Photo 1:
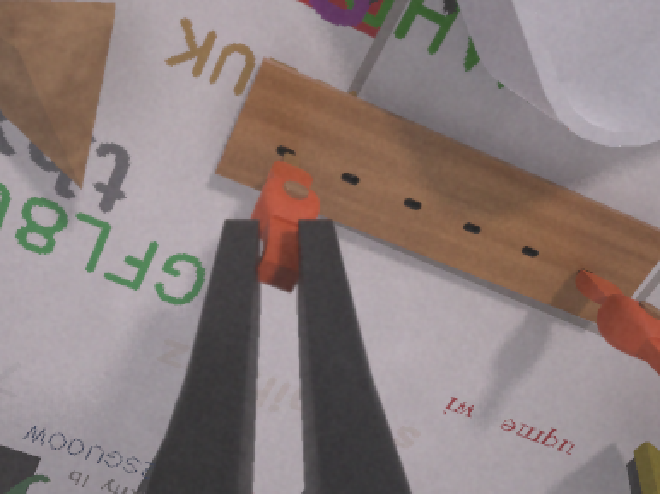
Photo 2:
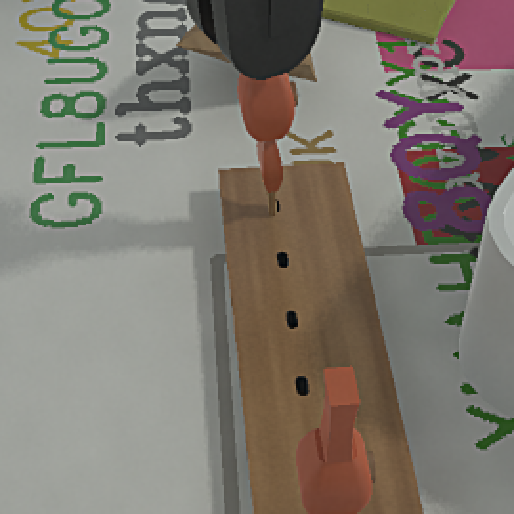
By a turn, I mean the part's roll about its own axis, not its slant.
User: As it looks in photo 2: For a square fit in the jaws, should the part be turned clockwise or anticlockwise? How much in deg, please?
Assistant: 21 degrees anticlockwise
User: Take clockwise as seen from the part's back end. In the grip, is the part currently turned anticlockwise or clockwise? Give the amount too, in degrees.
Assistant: 21 degrees clockwise
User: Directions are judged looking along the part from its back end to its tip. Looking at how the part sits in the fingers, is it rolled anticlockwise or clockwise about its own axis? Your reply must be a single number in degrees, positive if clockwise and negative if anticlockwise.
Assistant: 21
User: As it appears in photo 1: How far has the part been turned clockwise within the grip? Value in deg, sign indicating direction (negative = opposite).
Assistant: 21
